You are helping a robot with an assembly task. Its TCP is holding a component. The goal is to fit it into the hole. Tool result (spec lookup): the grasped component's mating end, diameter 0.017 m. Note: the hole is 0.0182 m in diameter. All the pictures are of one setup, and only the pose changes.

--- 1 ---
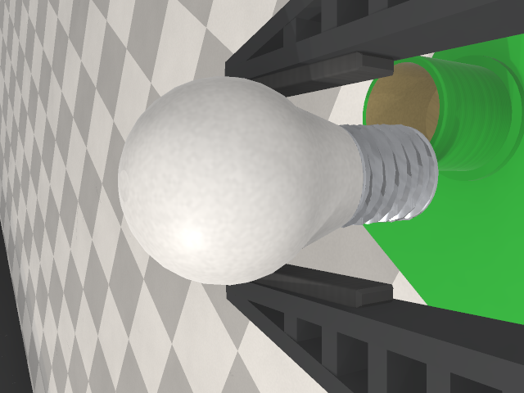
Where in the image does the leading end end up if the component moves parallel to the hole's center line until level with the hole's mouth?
[414, 172]

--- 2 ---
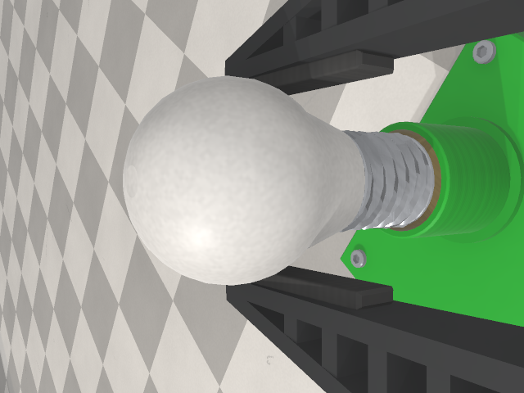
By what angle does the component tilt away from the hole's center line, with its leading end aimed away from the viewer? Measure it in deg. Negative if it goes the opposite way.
0
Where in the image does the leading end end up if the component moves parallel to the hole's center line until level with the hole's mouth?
[398, 180]

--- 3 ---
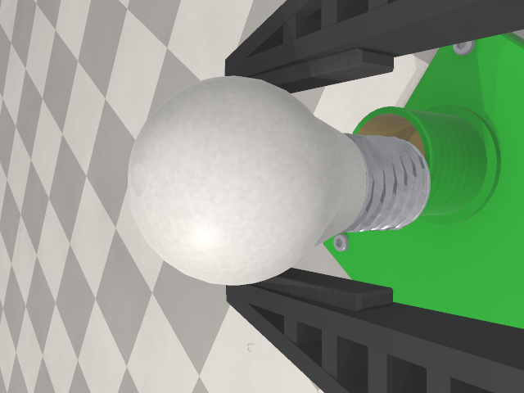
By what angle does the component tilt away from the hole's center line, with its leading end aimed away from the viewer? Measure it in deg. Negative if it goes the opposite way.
0
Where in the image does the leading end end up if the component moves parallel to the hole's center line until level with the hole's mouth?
[401, 183]

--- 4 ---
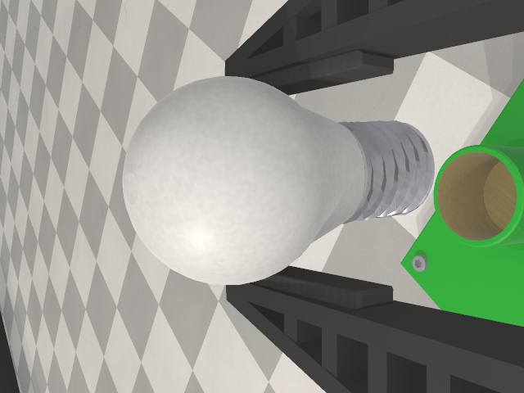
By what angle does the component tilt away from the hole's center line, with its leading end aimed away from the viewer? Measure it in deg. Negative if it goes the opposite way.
0
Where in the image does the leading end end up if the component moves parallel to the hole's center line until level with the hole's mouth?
[477, 169]

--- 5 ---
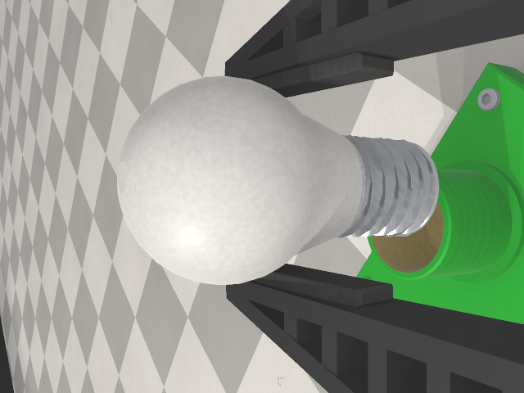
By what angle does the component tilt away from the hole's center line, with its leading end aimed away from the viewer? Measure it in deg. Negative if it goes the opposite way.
-2
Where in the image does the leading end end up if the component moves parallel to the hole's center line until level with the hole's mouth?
[422, 188]

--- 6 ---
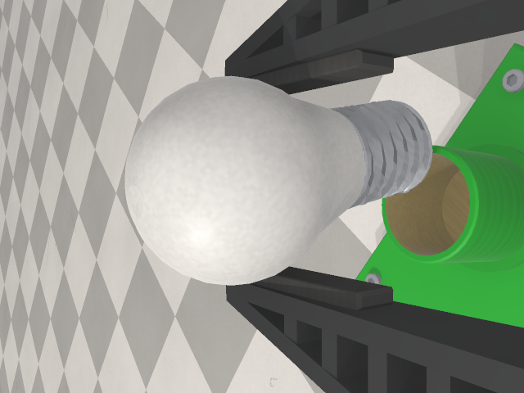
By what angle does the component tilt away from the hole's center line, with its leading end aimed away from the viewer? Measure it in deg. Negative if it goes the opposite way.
2
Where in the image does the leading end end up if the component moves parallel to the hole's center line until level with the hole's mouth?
[410, 148]

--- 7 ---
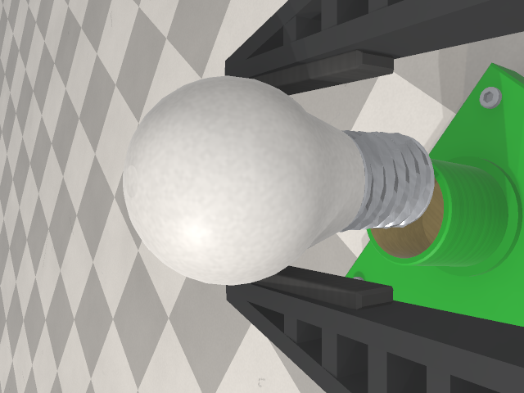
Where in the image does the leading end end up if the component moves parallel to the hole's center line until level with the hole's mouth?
[419, 183]
